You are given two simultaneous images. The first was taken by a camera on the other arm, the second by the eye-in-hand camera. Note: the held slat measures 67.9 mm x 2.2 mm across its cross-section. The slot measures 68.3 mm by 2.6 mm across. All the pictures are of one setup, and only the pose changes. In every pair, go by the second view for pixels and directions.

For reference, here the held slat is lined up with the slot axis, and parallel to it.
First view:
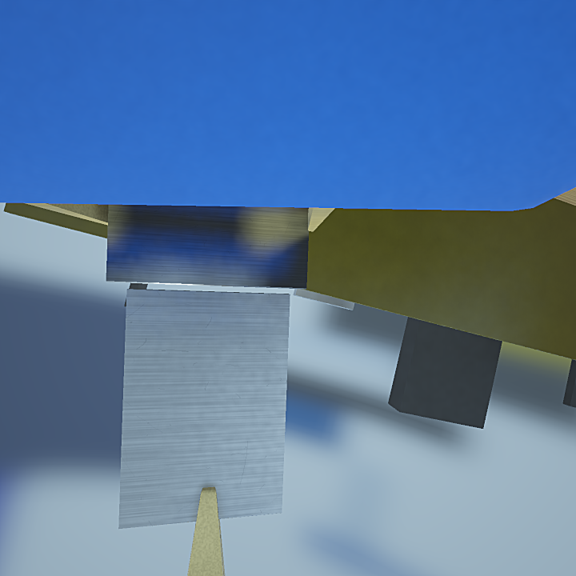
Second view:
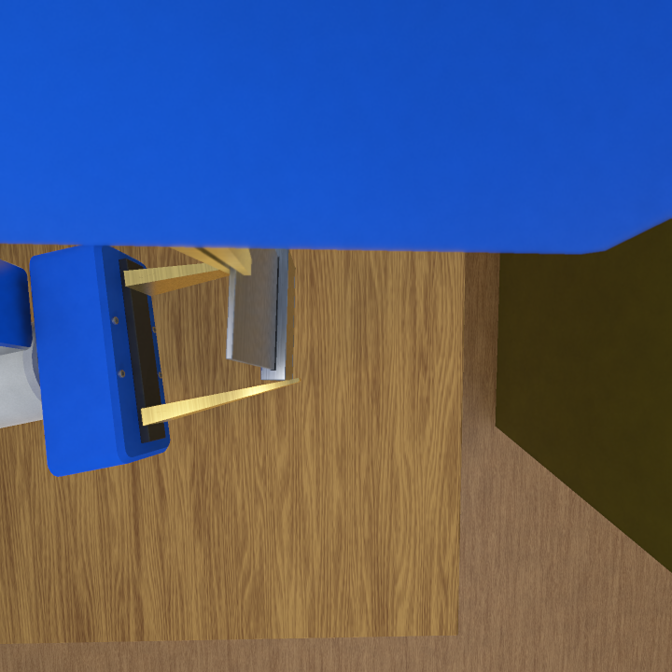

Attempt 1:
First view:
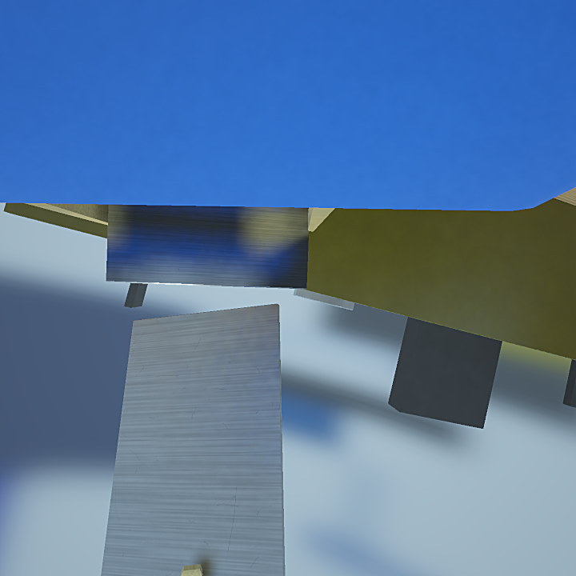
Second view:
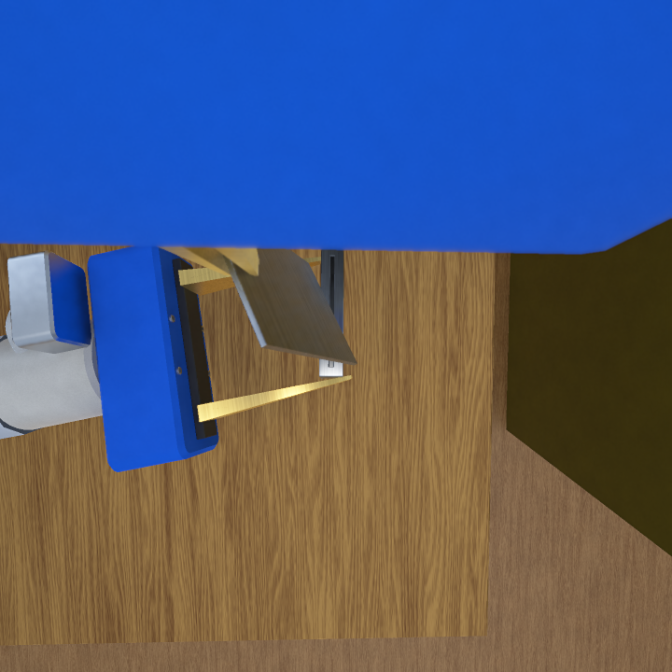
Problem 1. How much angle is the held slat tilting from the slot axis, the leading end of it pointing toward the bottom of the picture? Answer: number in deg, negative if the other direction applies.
0

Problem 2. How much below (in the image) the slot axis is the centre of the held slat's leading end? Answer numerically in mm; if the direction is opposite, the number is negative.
+3.6

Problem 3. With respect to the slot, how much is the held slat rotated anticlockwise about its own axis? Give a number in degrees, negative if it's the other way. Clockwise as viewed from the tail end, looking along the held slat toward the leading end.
+27

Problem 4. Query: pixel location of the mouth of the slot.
x=331, y=310

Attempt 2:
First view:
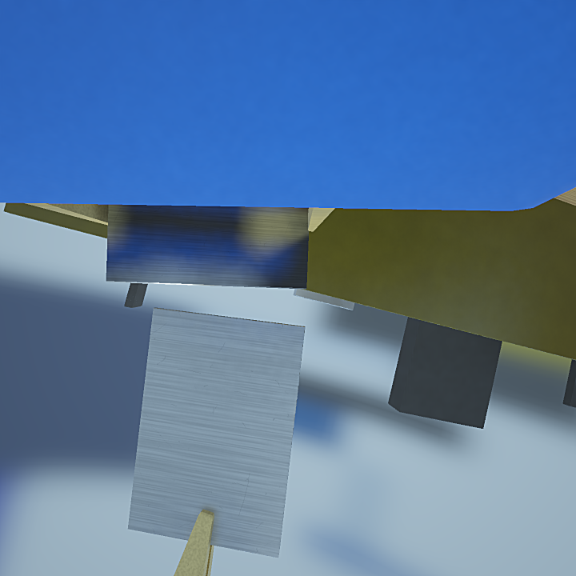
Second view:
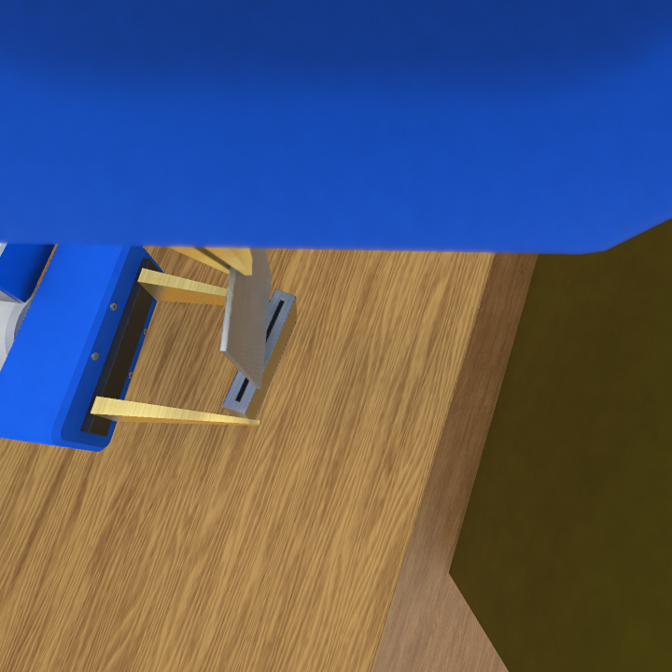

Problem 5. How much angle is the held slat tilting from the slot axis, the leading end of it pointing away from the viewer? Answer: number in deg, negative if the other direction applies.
+4

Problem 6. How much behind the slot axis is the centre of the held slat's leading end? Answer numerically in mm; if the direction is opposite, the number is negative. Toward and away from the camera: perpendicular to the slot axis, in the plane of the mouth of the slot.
+5.2

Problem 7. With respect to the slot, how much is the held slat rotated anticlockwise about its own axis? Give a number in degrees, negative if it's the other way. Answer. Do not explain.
+17

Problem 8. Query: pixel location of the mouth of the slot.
x=260, y=347
